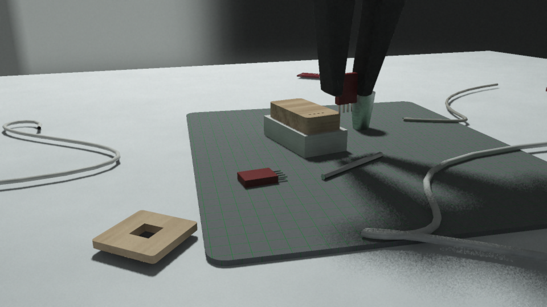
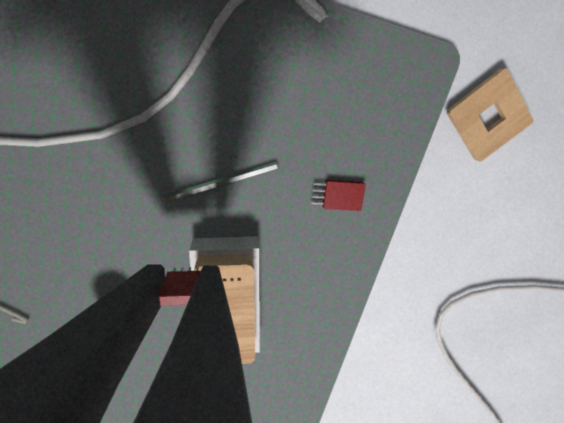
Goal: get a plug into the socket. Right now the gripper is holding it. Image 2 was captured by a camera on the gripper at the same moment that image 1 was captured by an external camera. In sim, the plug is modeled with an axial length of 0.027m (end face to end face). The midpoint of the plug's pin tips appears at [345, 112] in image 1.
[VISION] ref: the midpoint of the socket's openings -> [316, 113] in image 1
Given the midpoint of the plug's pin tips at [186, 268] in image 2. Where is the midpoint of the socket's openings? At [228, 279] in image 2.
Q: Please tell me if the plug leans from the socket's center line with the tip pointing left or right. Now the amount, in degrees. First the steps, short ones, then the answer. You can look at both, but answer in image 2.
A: Tip at [186, 268]
20 mm back along its center line: [180, 290]
If it were straight, that would be at [179, 290]
The difference has a component of 1.0 px right
At about 2.43 px/mm, that's 1.0 / 2.43 = 0.4 mm
Its tail end leans asin(0.4 / 20) = 1° that way, so its tip points left
Answer: Left, 1 deg
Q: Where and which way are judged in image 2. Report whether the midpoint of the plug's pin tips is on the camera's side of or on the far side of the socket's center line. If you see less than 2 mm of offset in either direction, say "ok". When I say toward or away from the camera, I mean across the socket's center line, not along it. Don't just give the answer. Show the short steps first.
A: Image 2: tip at [186, 268], socket at [228, 279]
Image 1: tip at [345, 112], socket at [316, 113]
Let g be the gap along the axis, d the offset away from image 2's camera, and s the offset to the right in image 2
s ≈ -20.4 mm
In image 2 it looks -4.6 mm out along the axis: 0.5 g + 0.86 d + 0.09 s = -4.6
In image 1 it looks 1.2 mm out along the axis: 0.97 g + 0.22 d - 0.08 s = 1.2
Solving: g = 0.3 mm, d = -3.4 mm
Answer: Camera's side
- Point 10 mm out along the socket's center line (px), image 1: [317, 99]
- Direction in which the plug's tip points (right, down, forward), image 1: [0.02, 0.94, 0.33]
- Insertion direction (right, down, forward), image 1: [0.01, 0.95, 0.32]
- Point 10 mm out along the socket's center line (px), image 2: [227, 290]
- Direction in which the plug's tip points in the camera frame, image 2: [-0.12, -0.34, 0.93]
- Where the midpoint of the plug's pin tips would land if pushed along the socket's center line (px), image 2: [186, 267]
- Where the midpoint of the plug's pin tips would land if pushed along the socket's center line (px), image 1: [345, 112]
